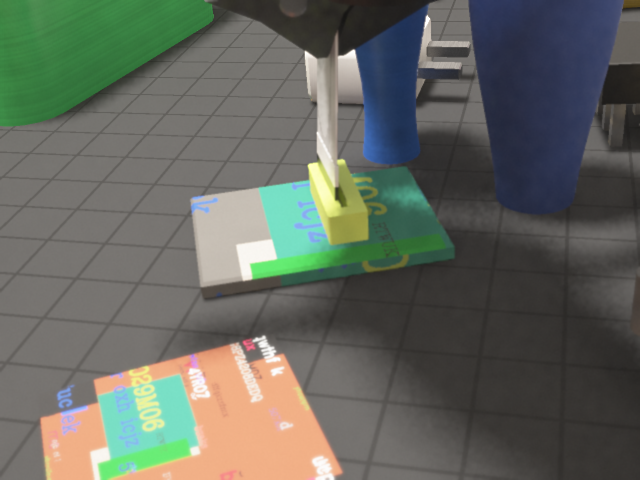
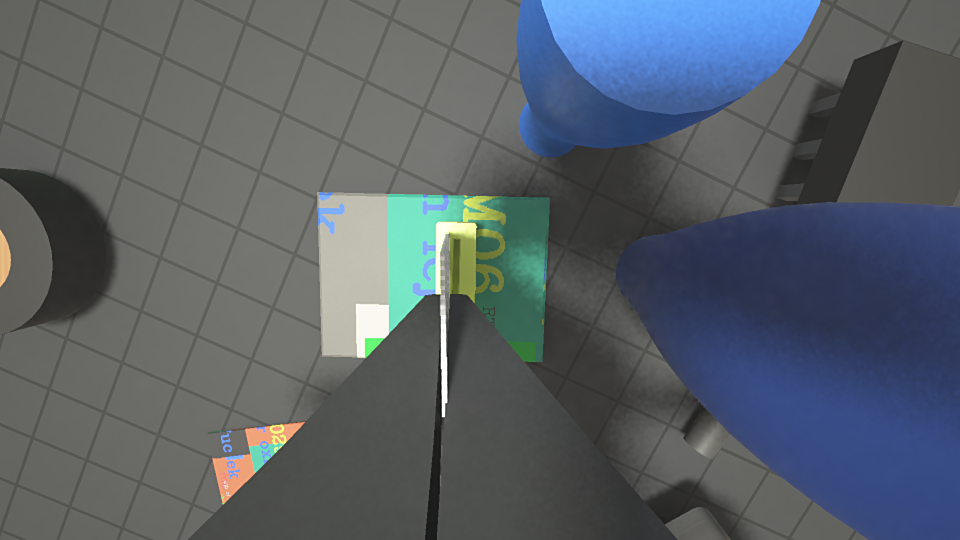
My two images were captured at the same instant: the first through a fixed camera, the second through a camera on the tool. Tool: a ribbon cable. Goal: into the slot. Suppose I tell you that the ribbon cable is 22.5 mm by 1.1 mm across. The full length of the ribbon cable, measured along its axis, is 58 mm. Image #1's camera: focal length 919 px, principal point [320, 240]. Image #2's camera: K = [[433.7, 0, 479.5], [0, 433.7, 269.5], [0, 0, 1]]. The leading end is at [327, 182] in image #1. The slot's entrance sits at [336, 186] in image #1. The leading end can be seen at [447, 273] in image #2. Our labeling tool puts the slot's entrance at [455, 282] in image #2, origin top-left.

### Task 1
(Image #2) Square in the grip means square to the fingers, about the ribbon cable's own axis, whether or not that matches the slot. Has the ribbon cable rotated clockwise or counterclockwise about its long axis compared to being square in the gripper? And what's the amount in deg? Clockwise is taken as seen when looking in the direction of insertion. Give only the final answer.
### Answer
0°
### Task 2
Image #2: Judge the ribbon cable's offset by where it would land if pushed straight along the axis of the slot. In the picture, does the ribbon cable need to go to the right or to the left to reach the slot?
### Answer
It needs to go to the right.
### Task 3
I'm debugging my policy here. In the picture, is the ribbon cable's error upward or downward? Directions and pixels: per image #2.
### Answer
Upward
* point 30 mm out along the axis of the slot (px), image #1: [328, 82]
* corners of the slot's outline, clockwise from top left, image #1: [325, 168], [331, 167], [348, 205], [341, 206]
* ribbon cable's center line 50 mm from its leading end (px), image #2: [444, 322]
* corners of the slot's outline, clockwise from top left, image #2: [452, 239], [459, 239], [457, 325], [451, 324]
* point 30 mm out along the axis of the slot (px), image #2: [446, 308]
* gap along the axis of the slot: 0.5 mm
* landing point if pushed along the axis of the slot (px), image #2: [448, 273]
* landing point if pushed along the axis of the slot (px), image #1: [327, 183]
